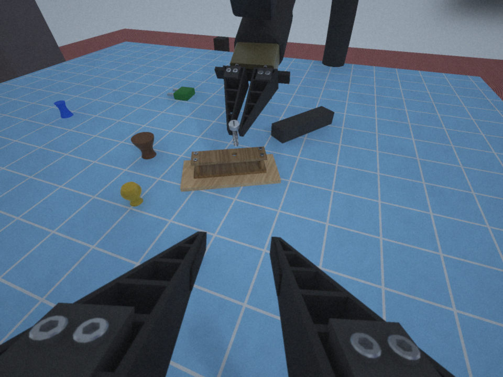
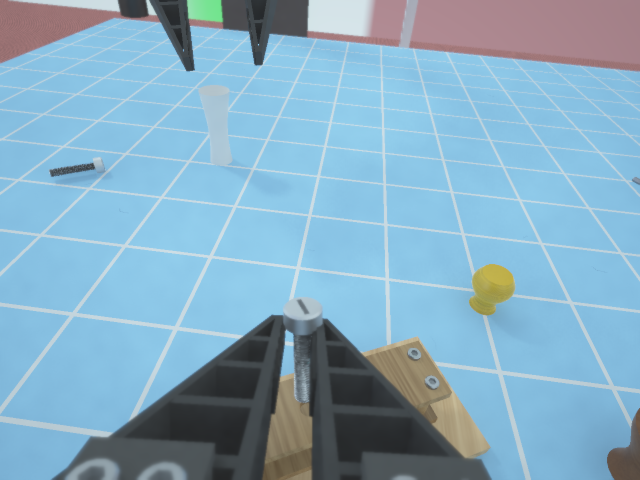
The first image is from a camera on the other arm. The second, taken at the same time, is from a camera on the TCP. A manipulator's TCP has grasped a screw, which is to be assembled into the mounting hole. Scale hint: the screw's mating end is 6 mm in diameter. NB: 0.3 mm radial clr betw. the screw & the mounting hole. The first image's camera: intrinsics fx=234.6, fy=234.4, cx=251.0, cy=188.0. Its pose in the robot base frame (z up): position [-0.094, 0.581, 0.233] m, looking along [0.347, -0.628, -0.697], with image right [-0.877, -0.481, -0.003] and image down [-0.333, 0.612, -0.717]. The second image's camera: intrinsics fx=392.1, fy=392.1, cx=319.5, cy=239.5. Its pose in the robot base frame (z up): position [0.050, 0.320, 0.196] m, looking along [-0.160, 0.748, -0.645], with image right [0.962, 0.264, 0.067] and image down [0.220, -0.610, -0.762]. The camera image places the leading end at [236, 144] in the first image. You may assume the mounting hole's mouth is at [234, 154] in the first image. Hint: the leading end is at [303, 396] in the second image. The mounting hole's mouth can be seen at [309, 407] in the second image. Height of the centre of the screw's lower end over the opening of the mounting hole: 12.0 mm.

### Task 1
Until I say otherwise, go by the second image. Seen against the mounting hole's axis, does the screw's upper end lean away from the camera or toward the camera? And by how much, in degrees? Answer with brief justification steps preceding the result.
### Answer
If it were straight, the screw would be seen about 28° from end-on
It's seen about 44° from end-on
Its upper end leans 44 - 28 = 16° away from the camera, so its leading end points toward the camera
So: Away, 16°
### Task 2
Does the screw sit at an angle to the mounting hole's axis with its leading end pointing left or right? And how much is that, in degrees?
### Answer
Right, 4°
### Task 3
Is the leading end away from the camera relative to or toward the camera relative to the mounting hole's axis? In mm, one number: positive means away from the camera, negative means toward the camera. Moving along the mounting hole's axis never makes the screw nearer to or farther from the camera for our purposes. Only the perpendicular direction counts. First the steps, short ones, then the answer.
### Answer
The second image: leading end at [303, 396], mounting hole at [309, 407]
The first image: leading end at [236, 144], mounting hole at [234, 154]
Let g be the gap along the axis, d the offset away from the second image's camera, and s the offset to the right in the second image
s ≈ -2.2 mm
In the second image it looks 3.1 mm out along the axis: 0.45 g + 0.89 d + 0.01 s = 3.1
In the first image it looks 10.6 mm out along the axis: 0.81 g - 0.54 d + 0.22 s = 10.6
Solving: g = 12.0 mm, d = -2.6 mm
So: -2.6
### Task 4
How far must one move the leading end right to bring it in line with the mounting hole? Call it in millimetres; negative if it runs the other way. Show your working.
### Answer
Leading end at [303, 396], mounting hole at [309, 407]
Gap along the axis ≈ 12.0 mm
Pushed straight in, it lands at [302, 413]
Its miss has a component of 6.3 px left
Scale that way ≈ 2.89 px/mm
Offset = 6.3 / 2.89 = 2.2 mm
So: +2.2
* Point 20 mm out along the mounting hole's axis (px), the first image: [233, 139]
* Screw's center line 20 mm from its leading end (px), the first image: [234, 133]
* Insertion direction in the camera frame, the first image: [0.00, 0.72, 0.70]
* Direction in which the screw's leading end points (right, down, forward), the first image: [0.01, 0.50, 0.87]
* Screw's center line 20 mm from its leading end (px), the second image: [303, 346]
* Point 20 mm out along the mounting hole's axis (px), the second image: [312, 376]
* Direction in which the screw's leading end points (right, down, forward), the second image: [-0.01, 0.91, 0.42]
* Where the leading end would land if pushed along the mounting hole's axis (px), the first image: [236, 153]
